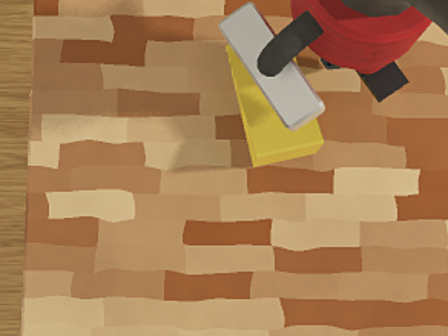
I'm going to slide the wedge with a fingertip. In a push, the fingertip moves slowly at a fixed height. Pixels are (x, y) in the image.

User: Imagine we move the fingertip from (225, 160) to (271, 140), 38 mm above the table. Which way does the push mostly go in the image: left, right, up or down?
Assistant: right

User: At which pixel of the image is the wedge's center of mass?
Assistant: (276, 113)

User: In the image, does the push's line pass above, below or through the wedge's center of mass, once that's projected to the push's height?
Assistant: Below it

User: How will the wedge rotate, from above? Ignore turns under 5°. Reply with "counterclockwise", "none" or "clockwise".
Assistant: counterclockwise
